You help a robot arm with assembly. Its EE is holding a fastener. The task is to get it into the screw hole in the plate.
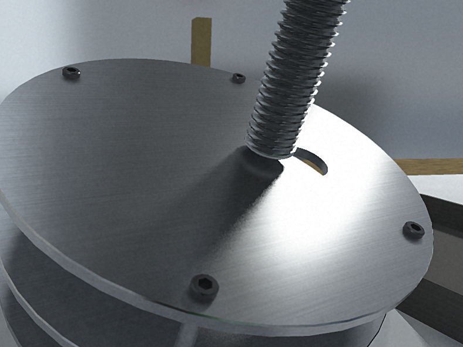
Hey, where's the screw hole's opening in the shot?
[302, 160]
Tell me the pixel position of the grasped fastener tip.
[269, 146]
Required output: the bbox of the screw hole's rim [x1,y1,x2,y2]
[275, 146, 328, 177]
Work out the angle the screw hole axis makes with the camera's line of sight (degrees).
63°
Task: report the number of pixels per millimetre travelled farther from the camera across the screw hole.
1.2
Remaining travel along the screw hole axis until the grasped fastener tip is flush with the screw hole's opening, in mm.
3 mm
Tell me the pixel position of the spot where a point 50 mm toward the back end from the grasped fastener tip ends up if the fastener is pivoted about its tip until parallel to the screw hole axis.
[320, 7]
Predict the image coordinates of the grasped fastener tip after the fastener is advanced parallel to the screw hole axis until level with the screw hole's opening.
[266, 153]
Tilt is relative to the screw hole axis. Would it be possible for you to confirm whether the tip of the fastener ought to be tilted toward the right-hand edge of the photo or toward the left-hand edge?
It ought to be tilted toward the left-hand edge.
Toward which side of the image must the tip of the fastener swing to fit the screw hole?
Left
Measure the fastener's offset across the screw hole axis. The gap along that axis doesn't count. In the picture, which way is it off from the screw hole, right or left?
left
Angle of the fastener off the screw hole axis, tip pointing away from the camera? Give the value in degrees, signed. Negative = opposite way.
0
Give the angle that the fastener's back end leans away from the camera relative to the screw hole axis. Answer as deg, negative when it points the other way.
0
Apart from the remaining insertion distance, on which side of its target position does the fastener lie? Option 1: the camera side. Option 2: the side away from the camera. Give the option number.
1
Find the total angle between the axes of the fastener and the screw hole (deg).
2°
